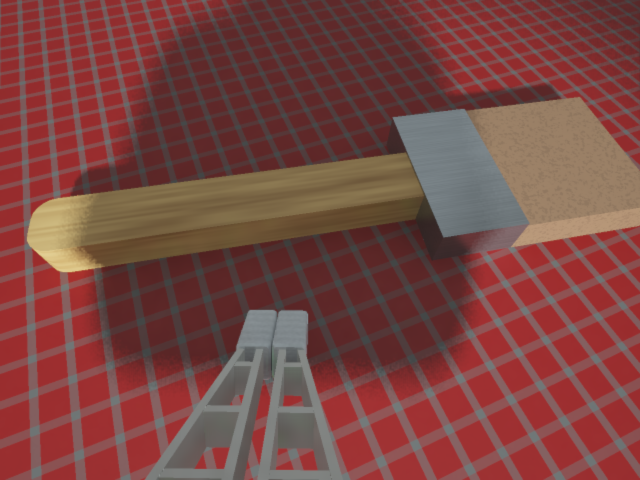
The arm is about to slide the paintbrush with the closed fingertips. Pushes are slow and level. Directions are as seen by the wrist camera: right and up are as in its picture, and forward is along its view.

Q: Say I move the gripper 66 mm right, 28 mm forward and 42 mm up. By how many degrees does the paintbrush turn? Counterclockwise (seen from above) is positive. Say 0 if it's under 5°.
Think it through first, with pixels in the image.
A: The push goes from [278, 325] to [487, 181].
In the image, it goes mostly right.
The center of mass is at [409, 185].
The push's line passes below the center of mass.
Pushing right, below the center of mass, turns it counterclockwise.
Answer: 13

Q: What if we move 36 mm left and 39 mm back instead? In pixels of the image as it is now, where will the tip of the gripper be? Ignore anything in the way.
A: [33, 376]

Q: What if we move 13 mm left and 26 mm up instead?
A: [227, 225]

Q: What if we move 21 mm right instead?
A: [357, 325]
